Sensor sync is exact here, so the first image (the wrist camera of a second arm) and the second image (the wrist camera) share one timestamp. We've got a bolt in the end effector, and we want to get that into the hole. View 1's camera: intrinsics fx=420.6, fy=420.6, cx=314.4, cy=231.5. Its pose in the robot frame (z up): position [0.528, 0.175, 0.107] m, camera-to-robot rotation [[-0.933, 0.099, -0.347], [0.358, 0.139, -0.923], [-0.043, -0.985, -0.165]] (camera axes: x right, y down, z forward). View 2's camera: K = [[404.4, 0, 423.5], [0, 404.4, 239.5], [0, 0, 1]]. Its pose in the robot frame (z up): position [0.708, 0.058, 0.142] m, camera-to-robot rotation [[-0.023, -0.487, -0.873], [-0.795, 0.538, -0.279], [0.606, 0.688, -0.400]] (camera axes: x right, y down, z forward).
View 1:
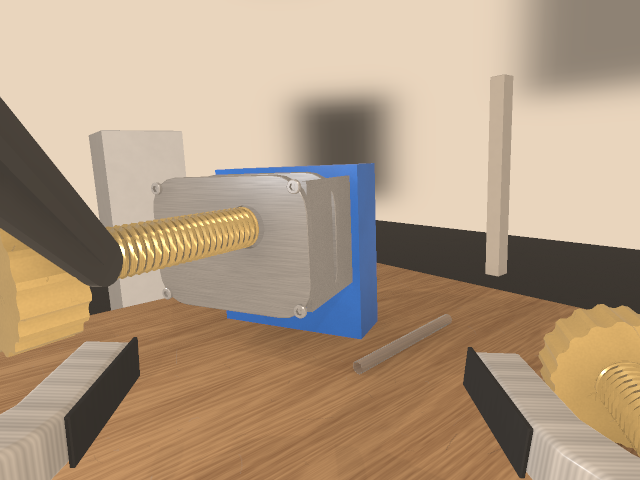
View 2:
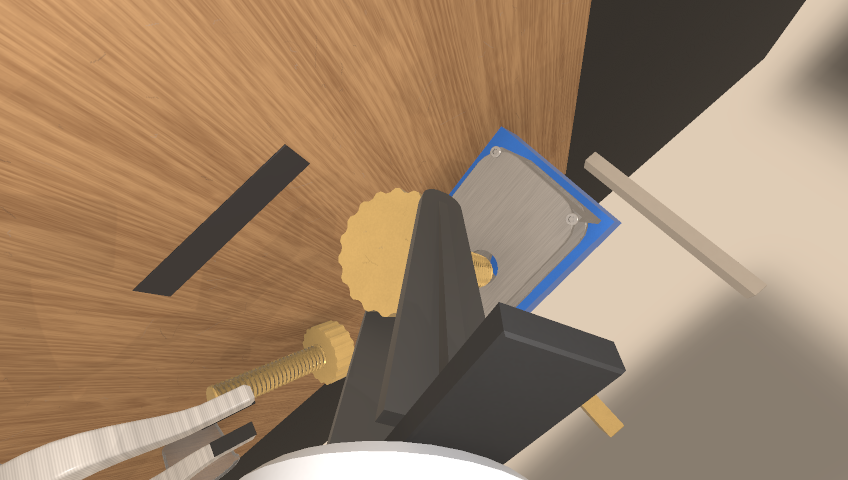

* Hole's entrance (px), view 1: (245, 227)
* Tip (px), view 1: (245, 226)
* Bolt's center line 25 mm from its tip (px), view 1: (203, 235)
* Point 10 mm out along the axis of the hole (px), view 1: (233, 230)
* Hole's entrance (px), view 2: (481, 267)
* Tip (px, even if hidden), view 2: (477, 271)
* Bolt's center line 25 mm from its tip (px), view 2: (462, 268)
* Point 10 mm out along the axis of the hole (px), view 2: (473, 268)
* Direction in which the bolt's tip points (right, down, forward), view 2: [0.43, 0.14, 0.89]
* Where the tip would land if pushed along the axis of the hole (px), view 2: (479, 271)
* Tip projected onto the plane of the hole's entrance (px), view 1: (249, 225)

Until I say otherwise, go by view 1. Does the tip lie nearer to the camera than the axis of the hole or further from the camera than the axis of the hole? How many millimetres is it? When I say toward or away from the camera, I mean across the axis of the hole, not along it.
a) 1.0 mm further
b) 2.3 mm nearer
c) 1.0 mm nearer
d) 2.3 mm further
b

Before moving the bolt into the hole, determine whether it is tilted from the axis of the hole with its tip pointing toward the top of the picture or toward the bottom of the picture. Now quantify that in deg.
3° down

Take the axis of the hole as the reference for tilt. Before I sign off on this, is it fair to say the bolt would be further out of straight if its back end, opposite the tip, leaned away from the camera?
Yes

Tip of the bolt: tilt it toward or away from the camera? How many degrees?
Away, 11°

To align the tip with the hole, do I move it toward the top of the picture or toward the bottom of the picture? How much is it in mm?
0.3 mm down

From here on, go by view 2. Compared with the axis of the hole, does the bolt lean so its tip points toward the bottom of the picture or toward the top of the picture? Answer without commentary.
Down

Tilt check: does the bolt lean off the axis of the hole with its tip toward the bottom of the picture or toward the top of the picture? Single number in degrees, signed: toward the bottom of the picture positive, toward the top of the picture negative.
+7
